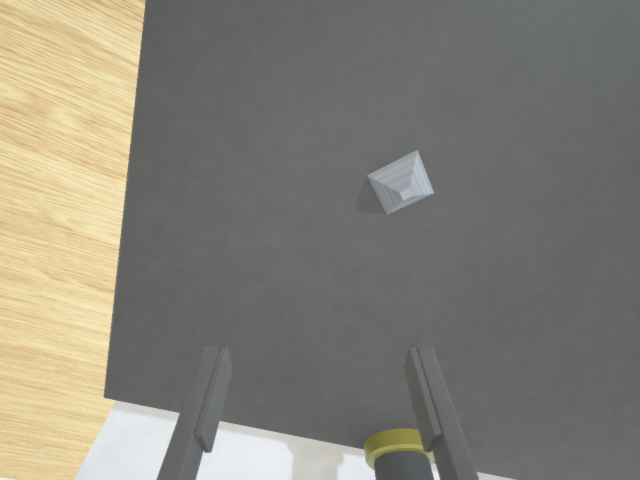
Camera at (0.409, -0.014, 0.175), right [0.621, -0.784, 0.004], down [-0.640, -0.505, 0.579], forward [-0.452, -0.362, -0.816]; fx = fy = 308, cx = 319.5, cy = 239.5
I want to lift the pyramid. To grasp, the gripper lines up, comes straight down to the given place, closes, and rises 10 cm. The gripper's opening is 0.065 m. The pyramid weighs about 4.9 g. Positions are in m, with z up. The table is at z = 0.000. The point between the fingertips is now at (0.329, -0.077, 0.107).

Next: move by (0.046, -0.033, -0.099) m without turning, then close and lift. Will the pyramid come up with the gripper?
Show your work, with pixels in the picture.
Open fingertips: (355, 195) and (462, 195)
Their height above the table: 0.008 m
Way in: clear.
The fingers overlap it by 0.005 m from their tips.
They meet a corner or a slope.
That's too steep for friction to hold.
Answer: No.

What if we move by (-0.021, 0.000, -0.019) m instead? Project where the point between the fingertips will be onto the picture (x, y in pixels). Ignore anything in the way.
(289, 340)

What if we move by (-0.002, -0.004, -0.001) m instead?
(321, 360)

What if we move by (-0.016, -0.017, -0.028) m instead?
(324, 333)

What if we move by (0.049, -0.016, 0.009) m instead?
(465, 326)

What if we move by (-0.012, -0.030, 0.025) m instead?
(362, 464)

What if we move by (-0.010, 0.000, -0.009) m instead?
(303, 348)

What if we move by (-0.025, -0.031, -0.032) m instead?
(335, 347)

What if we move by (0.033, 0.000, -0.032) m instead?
(369, 247)
